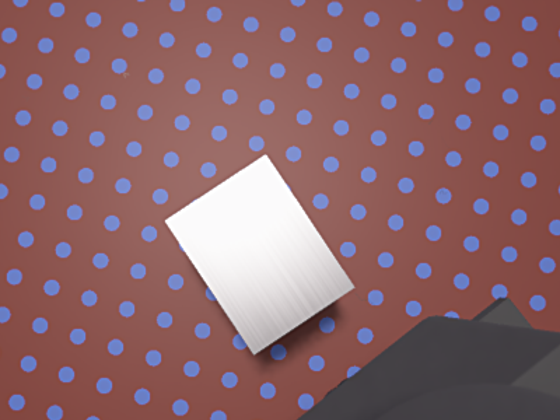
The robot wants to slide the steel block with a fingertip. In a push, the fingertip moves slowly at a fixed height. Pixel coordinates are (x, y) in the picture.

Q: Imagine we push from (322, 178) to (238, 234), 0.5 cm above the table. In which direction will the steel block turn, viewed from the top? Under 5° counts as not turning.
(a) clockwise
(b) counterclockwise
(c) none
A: b
